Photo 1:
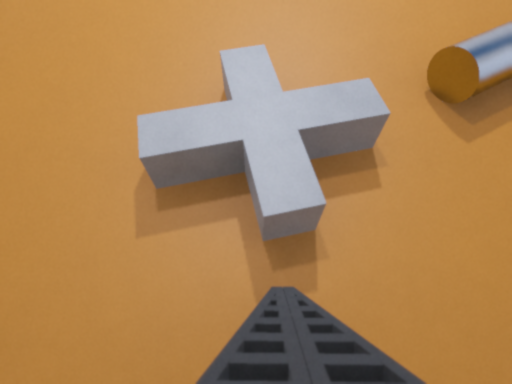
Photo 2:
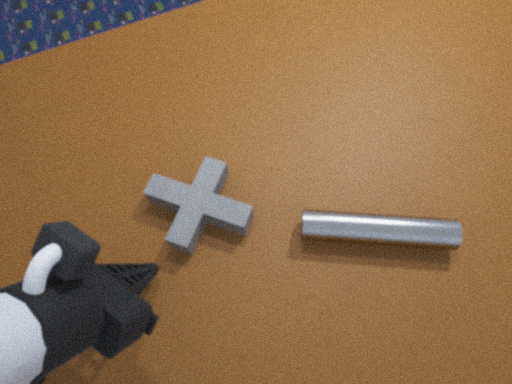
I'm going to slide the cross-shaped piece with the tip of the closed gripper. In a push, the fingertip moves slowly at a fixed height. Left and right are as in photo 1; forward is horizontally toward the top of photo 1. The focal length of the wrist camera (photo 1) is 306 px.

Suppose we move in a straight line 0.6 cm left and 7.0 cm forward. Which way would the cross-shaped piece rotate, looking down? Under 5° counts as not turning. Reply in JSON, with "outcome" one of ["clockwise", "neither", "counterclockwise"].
{"outcome": "neither"}
